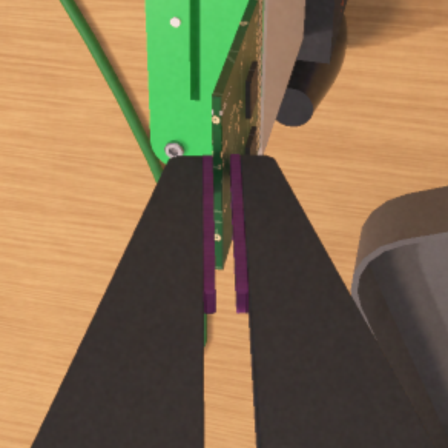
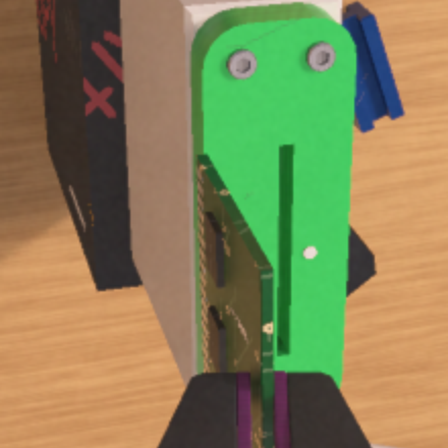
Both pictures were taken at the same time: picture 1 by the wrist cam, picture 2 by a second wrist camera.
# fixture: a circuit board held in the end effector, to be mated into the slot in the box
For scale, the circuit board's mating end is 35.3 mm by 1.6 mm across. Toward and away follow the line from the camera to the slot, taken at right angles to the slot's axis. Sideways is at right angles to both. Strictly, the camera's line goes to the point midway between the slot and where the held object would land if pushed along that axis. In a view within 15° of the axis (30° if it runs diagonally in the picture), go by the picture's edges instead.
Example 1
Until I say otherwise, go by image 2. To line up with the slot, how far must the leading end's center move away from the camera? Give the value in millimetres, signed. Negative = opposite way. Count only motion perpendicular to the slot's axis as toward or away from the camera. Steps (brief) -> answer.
Image 2: leading end at (205, 269), slot at (284, 254)
Image 1: leading end at (257, 69), slot at (194, 23)
Let g be the gap along the axis, d the offset away from image 2's camera, and s the offset to the right in image 2
s ≈ -11.2 mm
In image 2 it looks -4.4 mm out along the axis: 0.53 g + 0.85 d + 0.05 s = -4.4
In image 1 it looks 2.0 mm out along the axis: 0.53 g - 0.53 d + 0.66 s = 2.0
Solving: g = 8.1 mm, d = -9.6 mm
So: 9.6
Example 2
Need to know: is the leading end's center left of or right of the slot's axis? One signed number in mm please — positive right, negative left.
-11.2
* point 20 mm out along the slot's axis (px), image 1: (166, 76)
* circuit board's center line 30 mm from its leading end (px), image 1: (224, 167)
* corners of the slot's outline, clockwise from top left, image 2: (279, 145), (293, 143), (289, 354), (276, 356)
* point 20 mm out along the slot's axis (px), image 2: (325, 319)
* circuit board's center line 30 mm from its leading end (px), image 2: (256, 377)
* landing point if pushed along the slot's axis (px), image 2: (192, 244)
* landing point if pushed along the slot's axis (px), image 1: (265, 48)
